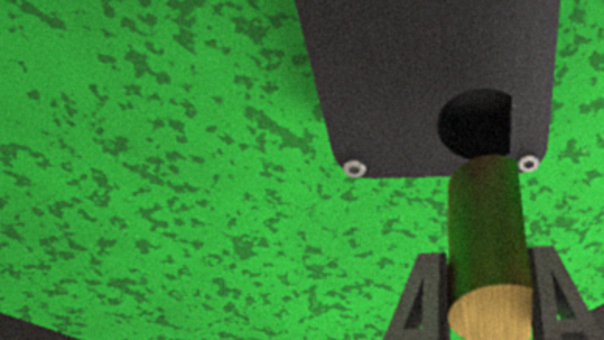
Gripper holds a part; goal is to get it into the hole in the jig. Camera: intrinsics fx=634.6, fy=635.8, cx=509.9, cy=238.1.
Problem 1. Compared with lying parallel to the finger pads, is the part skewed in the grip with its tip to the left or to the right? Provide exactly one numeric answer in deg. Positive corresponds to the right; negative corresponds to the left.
0

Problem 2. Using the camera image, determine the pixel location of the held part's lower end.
(492, 188)

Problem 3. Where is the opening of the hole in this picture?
(482, 126)

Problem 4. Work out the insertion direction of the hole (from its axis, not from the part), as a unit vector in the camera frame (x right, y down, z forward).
[-0.07, -0.75, 0.66]

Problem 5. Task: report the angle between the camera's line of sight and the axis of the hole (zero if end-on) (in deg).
39

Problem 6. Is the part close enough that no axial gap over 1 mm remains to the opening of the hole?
no

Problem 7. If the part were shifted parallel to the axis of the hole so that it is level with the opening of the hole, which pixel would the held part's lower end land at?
(487, 125)

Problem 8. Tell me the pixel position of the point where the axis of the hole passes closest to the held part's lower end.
(486, 190)

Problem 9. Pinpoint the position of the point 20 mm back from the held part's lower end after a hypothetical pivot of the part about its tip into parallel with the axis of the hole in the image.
(496, 249)

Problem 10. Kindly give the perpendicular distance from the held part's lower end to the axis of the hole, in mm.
1.4
